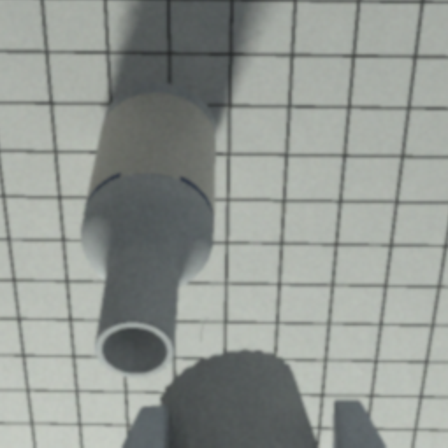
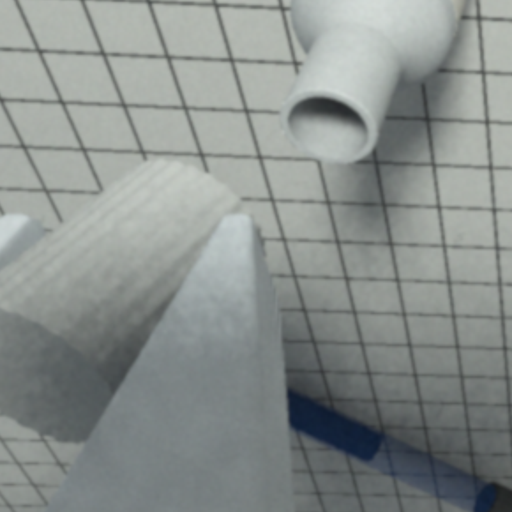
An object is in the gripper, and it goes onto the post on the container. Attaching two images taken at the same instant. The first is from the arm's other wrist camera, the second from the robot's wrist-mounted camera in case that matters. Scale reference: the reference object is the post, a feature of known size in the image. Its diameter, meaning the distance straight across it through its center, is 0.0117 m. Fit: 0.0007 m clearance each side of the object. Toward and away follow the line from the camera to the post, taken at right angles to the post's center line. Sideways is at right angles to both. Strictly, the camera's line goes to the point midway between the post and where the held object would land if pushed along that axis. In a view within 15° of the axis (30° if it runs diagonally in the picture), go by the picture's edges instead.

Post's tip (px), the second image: (328, 128)
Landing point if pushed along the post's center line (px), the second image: (229, 159)
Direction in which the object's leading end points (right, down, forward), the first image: [-0.22, -0.55, 0.80]
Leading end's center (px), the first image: (227, 394)
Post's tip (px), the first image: (134, 350)
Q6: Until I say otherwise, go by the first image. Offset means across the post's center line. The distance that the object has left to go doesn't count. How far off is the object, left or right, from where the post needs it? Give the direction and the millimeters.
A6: 13.1 mm right
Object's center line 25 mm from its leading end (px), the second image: (31, 376)
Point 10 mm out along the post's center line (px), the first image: (128, 407)
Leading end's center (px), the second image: (193, 226)
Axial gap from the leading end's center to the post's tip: 12.3 mm
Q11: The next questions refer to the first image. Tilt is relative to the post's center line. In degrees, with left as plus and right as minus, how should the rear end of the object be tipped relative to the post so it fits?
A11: +14°
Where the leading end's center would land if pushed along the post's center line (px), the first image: (227, 323)
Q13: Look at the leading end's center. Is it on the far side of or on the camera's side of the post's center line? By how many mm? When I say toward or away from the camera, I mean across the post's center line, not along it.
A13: Camera's side, 6.4 mm
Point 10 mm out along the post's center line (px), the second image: (306, 181)
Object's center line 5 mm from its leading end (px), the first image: (236, 428)
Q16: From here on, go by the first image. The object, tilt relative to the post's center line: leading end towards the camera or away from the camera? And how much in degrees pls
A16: Towards, 5°
